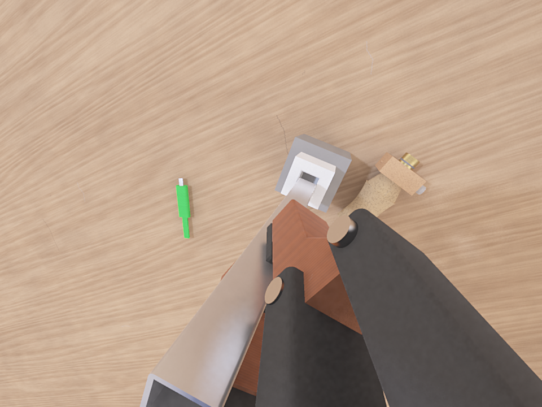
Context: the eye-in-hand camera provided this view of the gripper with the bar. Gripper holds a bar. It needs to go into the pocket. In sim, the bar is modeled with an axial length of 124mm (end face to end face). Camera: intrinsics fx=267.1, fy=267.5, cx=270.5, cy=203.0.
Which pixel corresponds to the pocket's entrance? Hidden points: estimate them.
[306, 183]

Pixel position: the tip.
[304, 189]

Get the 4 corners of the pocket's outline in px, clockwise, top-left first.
[301, 171], [319, 178], [311, 195], [294, 187]

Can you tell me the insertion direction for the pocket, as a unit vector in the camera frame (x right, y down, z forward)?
[0.25, -0.29, 0.92]

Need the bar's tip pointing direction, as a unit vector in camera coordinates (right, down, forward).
[0.25, -0.28, 0.93]

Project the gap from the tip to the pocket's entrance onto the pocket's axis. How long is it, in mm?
Hard to tell when looking along the axis: roughly 0 to 16 mm. A side view would help.

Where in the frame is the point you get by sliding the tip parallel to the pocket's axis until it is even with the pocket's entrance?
[305, 186]

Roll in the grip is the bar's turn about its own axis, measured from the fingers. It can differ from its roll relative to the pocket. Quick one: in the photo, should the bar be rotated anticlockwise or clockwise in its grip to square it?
It should be rotated clockwise in its grip.

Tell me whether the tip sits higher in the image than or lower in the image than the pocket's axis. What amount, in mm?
2.0 mm lower
